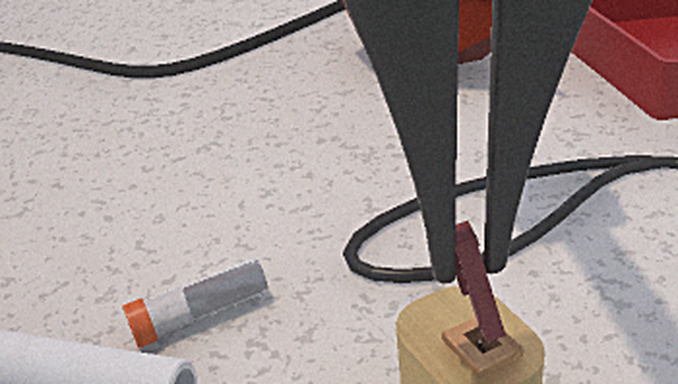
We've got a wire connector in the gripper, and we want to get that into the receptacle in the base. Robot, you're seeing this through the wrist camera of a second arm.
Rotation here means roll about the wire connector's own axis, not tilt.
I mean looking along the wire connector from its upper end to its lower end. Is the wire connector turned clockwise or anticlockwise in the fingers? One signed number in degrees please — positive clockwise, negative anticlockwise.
6
